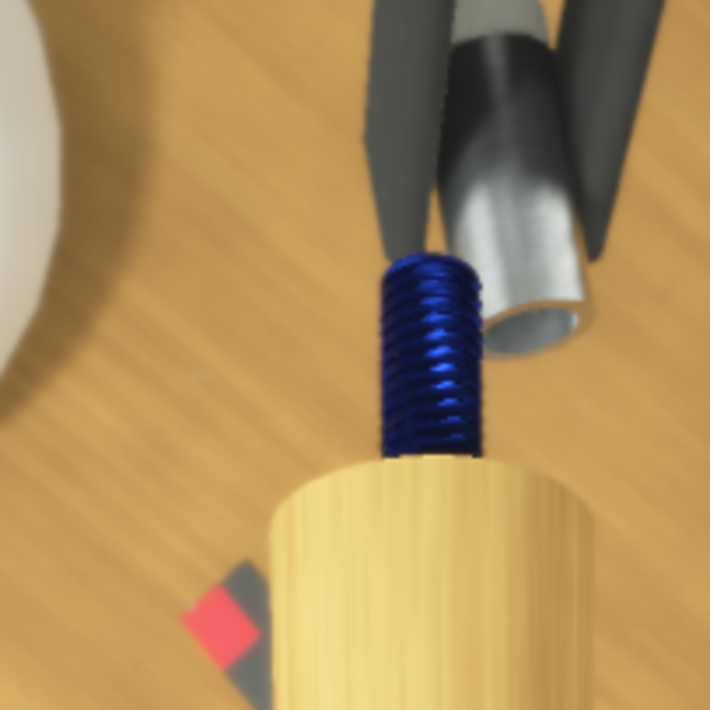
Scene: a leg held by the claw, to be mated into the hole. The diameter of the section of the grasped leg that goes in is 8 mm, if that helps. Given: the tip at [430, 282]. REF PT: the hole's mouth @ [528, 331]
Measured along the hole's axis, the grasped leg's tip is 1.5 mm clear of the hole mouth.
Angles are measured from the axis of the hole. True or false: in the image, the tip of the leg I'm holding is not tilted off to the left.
True

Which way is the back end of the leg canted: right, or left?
It's canted left.

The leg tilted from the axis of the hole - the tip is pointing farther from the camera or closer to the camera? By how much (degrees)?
11° farther

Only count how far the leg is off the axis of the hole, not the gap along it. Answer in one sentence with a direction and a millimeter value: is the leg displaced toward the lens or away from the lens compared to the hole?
It is displaced 17.1 mm toward the lens.

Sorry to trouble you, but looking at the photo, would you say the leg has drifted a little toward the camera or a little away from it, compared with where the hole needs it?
toward

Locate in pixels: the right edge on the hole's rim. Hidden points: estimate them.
[577, 319]

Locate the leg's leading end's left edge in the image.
[380, 287]

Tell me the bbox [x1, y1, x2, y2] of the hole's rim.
[480, 307, 577, 353]

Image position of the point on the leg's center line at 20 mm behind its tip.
[433, 540]

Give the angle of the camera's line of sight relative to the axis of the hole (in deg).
69

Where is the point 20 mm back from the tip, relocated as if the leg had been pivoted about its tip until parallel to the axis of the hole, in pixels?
[477, 552]

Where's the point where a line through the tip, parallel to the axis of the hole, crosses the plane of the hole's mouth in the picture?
[426, 262]

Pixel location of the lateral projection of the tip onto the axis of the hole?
[532, 349]

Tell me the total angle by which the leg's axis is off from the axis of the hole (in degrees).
14
